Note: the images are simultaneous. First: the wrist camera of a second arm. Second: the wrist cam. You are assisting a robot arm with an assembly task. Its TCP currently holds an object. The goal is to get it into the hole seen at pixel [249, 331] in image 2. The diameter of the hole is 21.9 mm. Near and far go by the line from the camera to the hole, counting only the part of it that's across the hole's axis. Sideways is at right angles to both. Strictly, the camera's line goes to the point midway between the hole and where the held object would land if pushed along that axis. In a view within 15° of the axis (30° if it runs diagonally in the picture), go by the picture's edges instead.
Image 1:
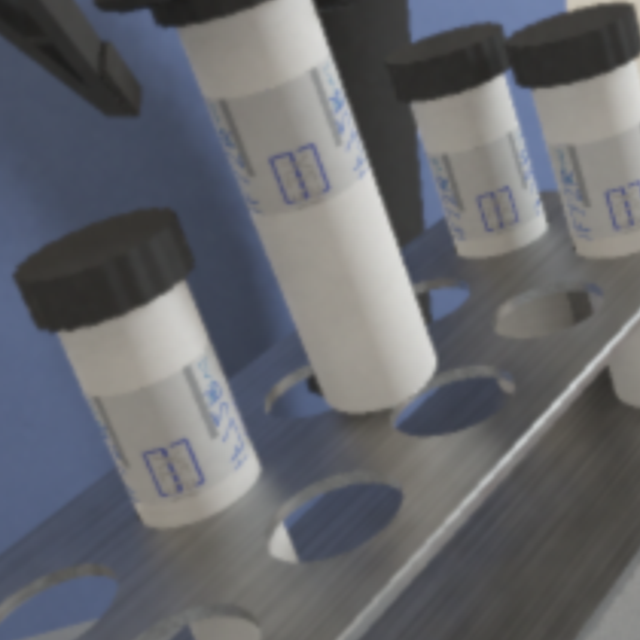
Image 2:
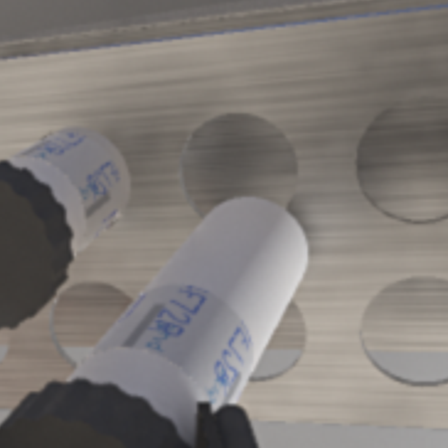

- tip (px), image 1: [381, 380]
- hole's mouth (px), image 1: [452, 399]
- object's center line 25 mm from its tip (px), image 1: [337, 262]
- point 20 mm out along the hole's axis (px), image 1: [417, 295]
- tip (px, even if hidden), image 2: [252, 248]
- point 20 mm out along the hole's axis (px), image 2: [228, 375]
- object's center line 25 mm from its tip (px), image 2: [214, 304]
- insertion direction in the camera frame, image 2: [0.36, -0.38, 0.85]
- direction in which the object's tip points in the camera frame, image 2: [0.42, -0.44, 0.79]
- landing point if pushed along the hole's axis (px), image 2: [253, 246]
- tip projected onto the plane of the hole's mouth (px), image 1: [383, 385]
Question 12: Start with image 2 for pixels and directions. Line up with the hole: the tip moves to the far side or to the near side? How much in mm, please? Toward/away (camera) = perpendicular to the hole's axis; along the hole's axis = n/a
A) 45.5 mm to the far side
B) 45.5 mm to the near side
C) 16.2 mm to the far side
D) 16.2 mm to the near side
C
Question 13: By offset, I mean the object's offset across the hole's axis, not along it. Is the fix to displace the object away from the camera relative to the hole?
Yes
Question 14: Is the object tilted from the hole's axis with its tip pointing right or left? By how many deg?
2° right
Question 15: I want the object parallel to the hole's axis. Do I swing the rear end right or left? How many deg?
2° right
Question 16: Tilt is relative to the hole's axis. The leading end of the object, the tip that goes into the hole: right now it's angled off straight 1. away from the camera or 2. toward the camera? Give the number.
2
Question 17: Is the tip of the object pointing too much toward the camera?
Yes
